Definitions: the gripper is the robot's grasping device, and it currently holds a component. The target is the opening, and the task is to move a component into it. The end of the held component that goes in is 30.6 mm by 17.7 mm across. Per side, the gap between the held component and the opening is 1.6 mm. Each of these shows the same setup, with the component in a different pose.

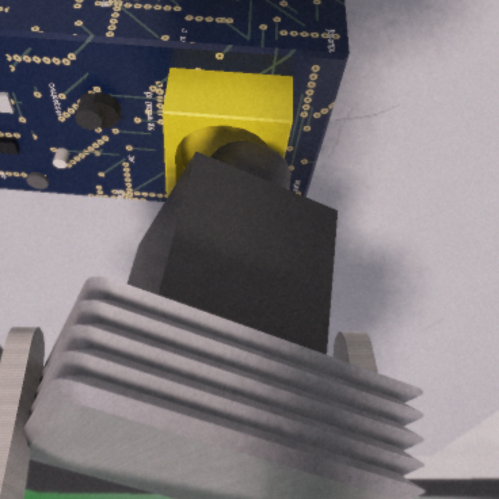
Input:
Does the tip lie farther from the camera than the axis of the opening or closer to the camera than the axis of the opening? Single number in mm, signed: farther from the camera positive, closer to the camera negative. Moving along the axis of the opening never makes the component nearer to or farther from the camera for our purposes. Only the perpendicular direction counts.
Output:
-1.4

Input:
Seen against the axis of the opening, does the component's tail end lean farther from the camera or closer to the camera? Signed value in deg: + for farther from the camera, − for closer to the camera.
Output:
0
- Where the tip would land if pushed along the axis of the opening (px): (237, 176)

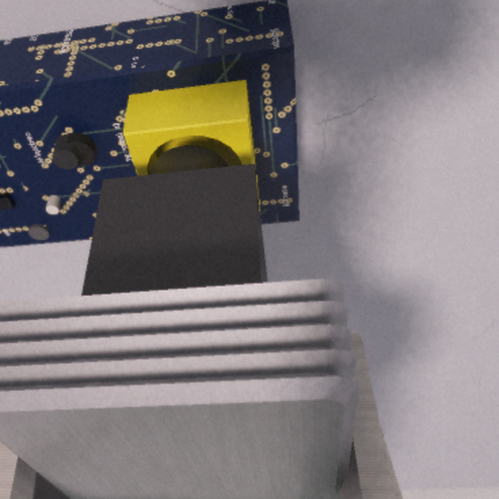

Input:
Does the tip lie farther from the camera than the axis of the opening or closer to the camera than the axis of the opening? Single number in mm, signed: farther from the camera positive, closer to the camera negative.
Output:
0.1

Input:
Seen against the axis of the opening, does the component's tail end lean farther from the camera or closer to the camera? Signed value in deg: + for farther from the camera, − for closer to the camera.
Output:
0
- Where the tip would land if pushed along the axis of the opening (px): (195, 193)

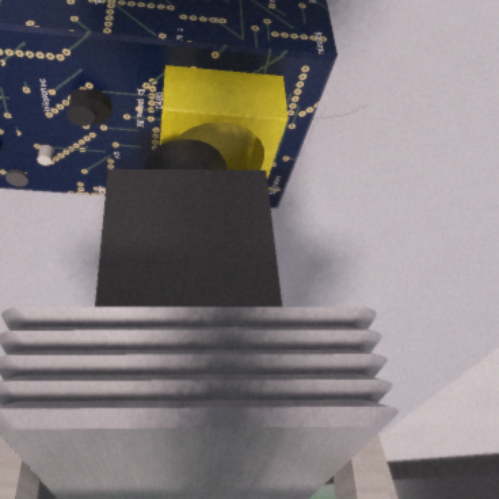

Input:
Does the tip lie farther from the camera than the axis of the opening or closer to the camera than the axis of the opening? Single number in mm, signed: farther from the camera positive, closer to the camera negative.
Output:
-2.2

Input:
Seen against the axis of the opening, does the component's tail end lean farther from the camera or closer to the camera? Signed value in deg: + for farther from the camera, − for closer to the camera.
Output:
-2
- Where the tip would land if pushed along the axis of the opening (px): (185, 169)

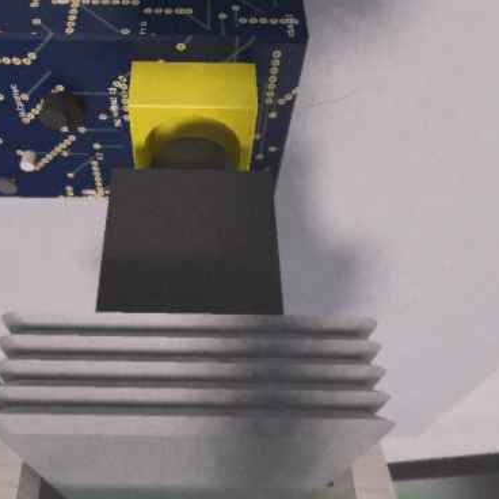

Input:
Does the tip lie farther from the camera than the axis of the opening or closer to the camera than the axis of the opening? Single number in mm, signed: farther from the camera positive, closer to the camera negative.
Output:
0.0

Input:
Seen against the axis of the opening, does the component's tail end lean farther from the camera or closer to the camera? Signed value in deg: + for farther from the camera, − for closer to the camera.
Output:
0
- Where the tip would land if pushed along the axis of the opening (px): (191, 171)

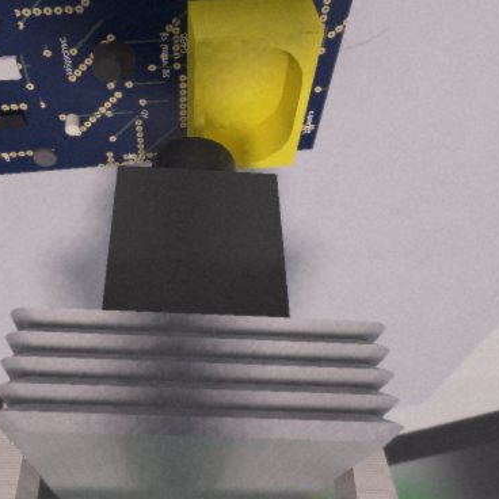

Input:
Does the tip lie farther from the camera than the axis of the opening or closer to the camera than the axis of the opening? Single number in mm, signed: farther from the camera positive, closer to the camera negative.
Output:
5.7

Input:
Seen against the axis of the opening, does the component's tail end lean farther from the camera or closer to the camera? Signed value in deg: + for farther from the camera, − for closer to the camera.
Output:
0
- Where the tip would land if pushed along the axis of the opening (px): (185, 145)

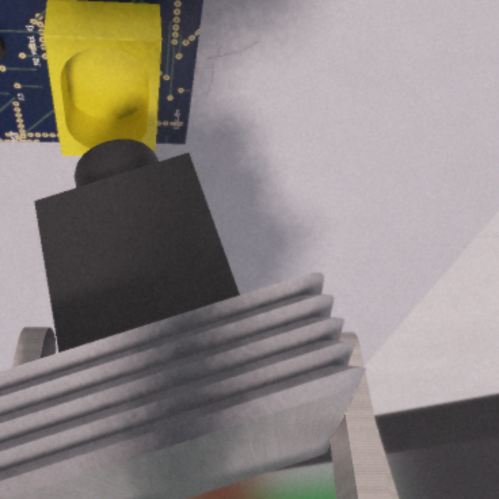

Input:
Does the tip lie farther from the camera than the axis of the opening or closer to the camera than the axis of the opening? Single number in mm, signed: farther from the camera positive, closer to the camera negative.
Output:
-2.4
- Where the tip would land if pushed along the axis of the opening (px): (123, 98)

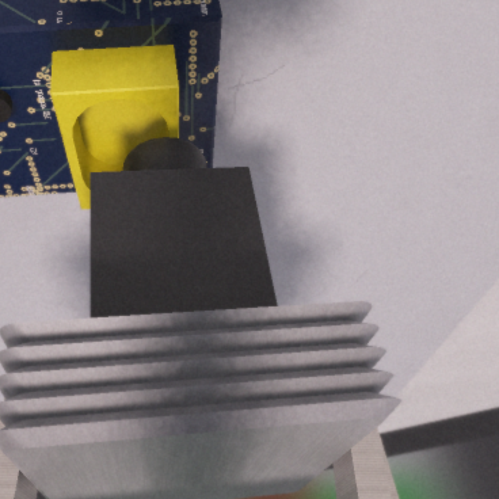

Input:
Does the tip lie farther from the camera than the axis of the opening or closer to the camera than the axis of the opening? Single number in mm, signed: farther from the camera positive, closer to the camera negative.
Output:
0.2

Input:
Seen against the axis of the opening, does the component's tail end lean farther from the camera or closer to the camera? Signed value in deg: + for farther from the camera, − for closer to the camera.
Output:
0
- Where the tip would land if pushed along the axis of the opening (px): (161, 154)
